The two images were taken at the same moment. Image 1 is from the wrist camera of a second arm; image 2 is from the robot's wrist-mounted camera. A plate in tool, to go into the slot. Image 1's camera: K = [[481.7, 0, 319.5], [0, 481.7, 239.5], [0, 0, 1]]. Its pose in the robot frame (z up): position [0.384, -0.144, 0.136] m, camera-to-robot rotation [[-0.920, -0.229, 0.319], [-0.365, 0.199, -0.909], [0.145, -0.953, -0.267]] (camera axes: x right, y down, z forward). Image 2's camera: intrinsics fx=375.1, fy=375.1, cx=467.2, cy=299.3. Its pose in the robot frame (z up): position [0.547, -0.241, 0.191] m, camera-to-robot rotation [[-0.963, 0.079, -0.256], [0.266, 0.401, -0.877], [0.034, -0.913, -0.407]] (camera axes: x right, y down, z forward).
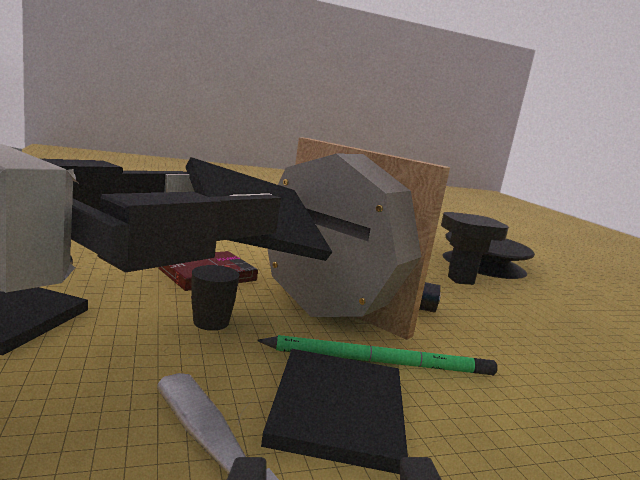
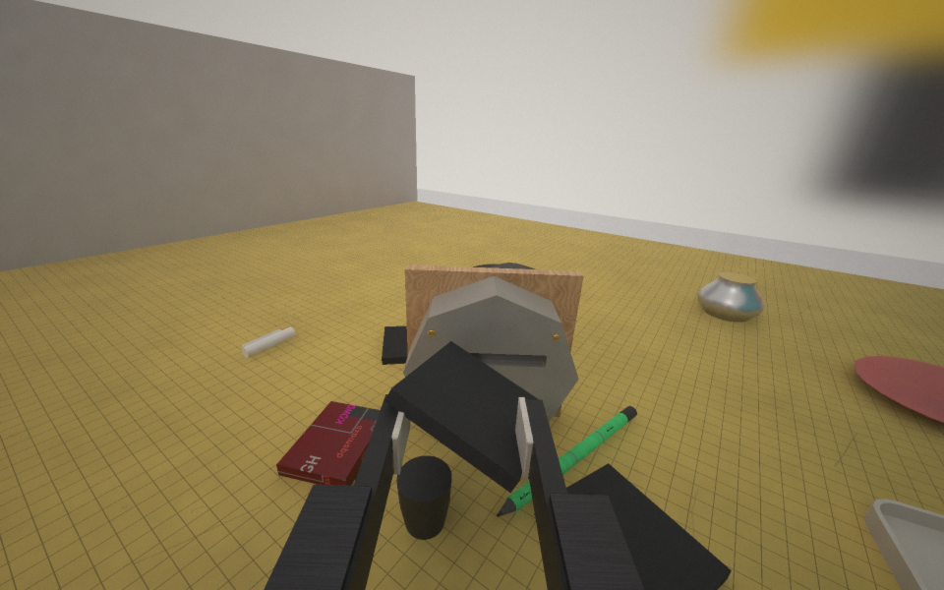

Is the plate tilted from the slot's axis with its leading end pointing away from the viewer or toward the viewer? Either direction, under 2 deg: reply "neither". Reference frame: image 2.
Away

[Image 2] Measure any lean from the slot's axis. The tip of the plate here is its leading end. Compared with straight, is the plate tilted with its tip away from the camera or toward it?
It's tilted with its tip away from the camera.

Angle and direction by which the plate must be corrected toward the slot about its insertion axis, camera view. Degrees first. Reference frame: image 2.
26° counterclockwise

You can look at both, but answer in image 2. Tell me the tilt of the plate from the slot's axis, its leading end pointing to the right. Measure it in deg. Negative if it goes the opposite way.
14

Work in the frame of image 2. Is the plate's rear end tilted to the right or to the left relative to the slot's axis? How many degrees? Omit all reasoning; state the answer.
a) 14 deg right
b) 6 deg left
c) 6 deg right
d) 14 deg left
d

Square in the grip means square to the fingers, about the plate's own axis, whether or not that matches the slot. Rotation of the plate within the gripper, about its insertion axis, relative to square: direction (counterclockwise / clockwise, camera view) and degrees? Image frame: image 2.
clockwise, 28°

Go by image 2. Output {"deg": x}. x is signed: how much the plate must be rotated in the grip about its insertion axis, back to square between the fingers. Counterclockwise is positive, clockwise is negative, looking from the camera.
{"deg": 28}

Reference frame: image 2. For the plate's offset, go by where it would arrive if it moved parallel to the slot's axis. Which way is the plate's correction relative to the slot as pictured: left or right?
Right

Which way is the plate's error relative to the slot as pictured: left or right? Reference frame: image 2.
Left
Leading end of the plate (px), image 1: (309, 223)
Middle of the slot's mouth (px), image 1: (328, 221)
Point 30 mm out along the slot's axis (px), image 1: (297, 227)
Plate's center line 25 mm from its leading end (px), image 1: (275, 214)
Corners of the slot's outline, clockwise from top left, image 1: (293, 204), (370, 228), (368, 241), (291, 216)
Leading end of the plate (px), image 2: (491, 374)
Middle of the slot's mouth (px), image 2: (495, 359)
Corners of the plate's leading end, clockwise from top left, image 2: (451, 340), (540, 400), (533, 409), (445, 350)
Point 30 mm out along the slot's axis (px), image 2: (499, 391)
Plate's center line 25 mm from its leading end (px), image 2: (480, 391)
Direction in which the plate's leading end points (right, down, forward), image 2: [0.28, -0.15, 0.95]
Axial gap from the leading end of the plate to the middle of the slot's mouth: 14.8 mm
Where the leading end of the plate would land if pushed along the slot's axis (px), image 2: (490, 359)
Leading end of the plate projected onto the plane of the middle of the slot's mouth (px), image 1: (324, 221)
